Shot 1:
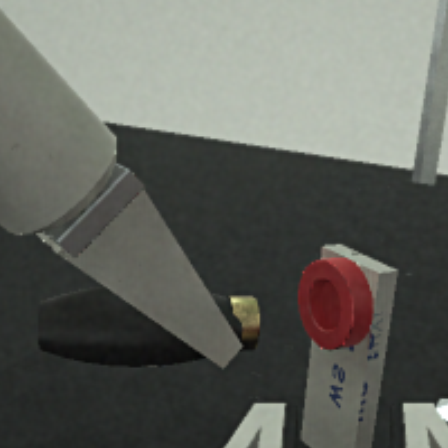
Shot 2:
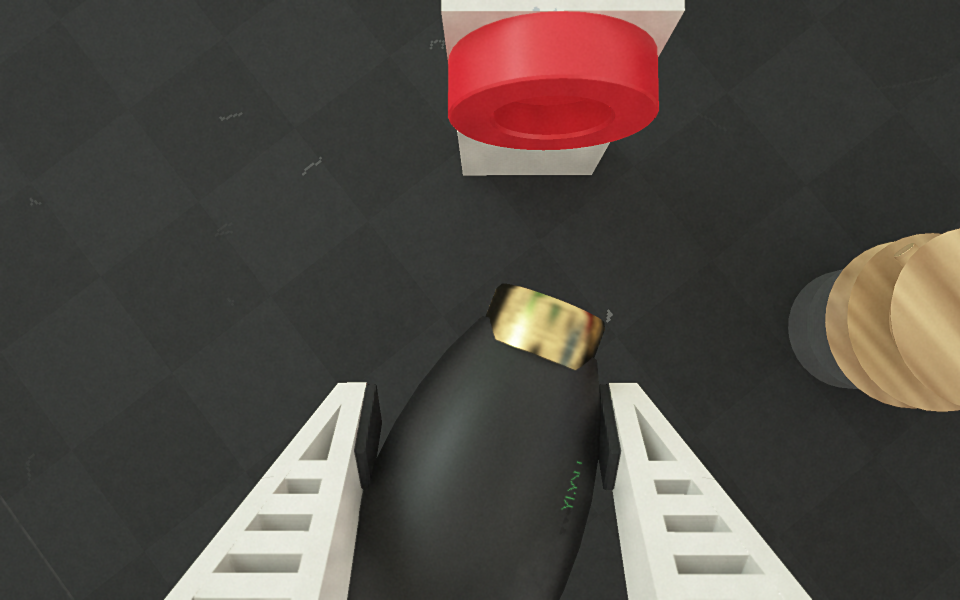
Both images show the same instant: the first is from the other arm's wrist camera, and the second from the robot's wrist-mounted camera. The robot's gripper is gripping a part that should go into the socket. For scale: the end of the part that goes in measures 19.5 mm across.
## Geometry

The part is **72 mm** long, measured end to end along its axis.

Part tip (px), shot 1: (254, 323)
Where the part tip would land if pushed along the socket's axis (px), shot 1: (323, 312)
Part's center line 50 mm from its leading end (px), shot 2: (444, 588)
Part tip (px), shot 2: (552, 303)
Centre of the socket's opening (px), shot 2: (551, 119)
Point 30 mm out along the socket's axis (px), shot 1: (257, 315)
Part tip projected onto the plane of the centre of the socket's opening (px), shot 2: (550, 125)

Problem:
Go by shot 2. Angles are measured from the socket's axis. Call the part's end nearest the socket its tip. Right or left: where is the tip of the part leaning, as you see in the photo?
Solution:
right
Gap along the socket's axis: 30.9 mm
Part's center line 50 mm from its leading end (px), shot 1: (108, 325)
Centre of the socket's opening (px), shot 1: (323, 305)
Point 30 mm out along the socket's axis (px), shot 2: (553, 296)

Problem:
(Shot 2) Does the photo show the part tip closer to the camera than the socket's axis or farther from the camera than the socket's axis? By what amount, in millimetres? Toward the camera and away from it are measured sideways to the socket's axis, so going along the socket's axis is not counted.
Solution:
Farther, 2.9 mm

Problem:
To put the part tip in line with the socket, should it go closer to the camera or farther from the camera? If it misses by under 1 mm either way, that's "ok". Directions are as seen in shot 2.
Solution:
Closer
